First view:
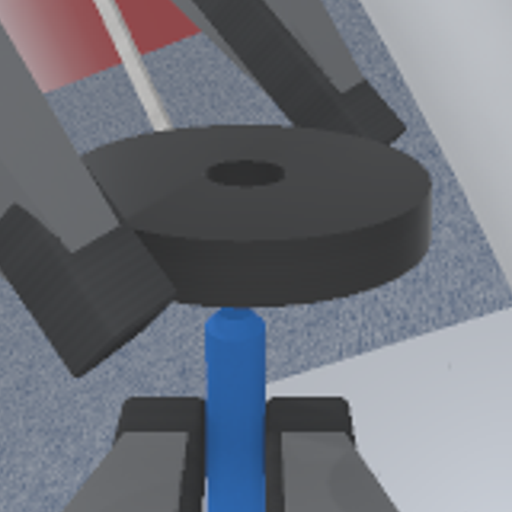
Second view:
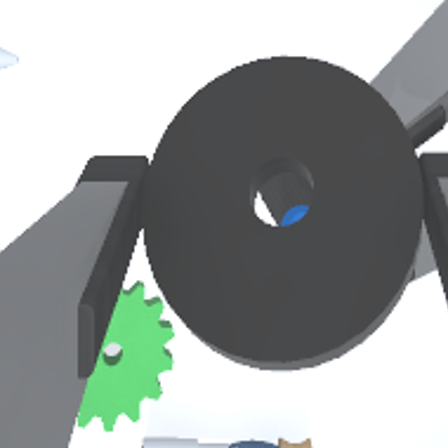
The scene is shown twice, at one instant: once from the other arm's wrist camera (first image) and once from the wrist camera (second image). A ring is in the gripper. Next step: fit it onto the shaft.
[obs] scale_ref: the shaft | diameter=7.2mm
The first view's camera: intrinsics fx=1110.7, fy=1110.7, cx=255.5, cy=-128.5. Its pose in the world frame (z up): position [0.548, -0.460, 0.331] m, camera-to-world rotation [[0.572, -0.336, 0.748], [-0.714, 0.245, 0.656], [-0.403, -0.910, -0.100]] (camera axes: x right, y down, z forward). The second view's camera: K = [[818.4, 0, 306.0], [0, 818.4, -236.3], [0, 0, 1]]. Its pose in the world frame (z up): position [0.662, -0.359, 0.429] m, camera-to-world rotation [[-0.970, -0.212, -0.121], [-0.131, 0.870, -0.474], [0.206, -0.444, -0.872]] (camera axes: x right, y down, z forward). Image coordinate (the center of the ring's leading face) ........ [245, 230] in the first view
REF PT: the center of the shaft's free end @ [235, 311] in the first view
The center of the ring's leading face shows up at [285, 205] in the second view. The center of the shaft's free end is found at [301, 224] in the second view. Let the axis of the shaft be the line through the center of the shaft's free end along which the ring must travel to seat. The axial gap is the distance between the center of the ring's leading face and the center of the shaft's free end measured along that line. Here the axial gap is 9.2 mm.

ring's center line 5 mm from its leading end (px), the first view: [245, 189]
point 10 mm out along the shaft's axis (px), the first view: [234, 233]
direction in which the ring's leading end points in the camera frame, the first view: [0.00, 1.00, 0.04]
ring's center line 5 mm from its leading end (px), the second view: [283, 194]
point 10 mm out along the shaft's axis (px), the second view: [301, 202]
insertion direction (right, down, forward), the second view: [0.00, 0.74, 0.67]
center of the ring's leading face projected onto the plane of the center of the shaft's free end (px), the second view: [286, 225]
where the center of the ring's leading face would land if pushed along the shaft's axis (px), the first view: [245, 302]

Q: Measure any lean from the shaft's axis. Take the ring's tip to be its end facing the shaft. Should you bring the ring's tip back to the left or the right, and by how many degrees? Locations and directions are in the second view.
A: The left, 5°

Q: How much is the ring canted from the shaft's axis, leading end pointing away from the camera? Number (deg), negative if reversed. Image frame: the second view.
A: +2

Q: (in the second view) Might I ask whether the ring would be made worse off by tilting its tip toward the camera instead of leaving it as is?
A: No

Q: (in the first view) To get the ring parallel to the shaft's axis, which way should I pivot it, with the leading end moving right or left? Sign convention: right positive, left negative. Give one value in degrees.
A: 0

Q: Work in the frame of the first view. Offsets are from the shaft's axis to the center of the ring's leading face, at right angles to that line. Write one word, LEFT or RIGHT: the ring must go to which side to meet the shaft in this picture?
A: LEFT

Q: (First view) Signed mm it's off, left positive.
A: -1 mm

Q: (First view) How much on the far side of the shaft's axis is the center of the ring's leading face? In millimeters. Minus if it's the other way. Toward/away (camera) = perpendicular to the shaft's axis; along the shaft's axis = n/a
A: +2
